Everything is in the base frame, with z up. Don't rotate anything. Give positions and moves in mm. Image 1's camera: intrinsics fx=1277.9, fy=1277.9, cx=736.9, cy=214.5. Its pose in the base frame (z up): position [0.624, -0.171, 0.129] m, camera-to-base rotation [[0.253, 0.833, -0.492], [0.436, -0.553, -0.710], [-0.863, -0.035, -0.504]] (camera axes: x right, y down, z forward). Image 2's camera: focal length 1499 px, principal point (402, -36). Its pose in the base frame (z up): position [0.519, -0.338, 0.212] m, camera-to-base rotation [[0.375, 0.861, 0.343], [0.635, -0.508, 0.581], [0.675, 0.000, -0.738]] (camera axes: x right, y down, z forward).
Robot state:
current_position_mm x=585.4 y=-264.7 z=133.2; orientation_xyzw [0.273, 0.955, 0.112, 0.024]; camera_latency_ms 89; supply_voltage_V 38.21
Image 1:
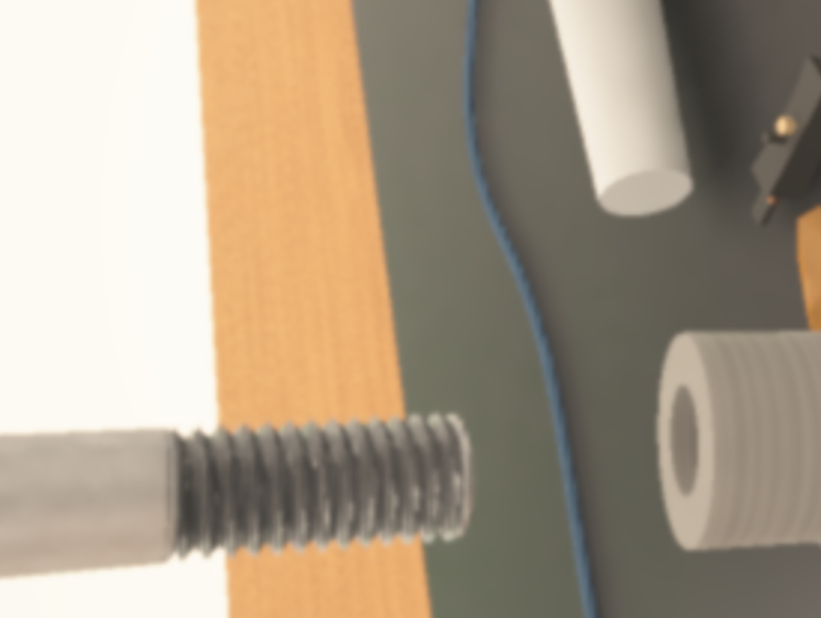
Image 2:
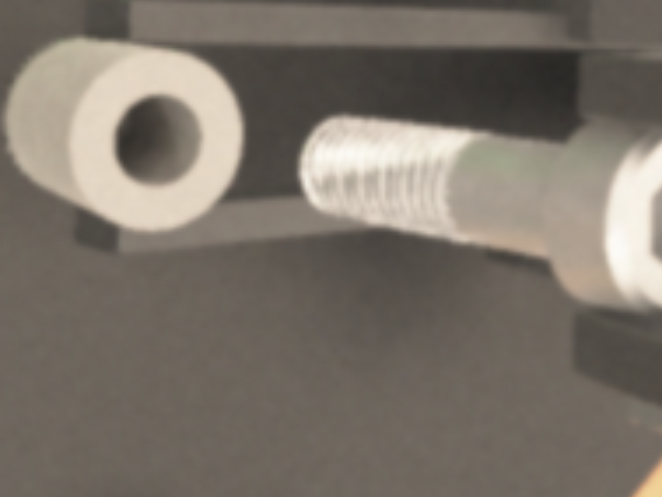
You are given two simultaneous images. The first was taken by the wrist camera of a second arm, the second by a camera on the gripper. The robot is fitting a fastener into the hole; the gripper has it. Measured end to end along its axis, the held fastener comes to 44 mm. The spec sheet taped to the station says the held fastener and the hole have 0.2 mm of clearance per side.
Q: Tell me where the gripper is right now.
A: x=585.4 y=-264.7 z=133.2
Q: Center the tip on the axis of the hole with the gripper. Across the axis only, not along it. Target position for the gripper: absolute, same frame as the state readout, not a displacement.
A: x=579.3 y=-273.7 z=130.7
